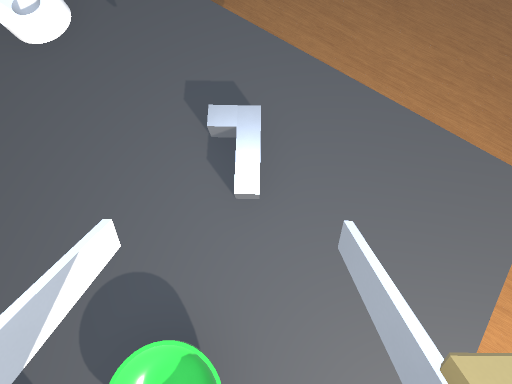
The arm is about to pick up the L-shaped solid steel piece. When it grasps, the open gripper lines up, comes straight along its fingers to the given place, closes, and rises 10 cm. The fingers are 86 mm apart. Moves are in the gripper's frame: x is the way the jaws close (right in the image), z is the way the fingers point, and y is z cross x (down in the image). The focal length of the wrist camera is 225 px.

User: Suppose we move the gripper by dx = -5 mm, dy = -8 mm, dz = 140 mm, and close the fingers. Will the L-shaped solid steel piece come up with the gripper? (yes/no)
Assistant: no

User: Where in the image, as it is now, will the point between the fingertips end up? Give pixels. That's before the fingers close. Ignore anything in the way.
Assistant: [239, 131]

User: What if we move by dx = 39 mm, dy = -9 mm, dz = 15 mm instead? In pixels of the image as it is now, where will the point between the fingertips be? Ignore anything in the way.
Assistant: [323, 194]

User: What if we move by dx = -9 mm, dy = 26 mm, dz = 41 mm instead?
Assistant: [223, 225]

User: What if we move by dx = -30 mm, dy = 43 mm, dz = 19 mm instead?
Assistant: [181, 273]

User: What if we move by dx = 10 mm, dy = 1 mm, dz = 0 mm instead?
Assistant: [254, 234]

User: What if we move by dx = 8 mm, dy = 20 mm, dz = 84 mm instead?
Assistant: [252, 185]

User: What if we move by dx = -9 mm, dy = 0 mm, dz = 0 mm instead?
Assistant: [205, 232]

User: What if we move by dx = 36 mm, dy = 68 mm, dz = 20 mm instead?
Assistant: [297, 302]

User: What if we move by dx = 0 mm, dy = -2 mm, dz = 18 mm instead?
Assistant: [233, 203]
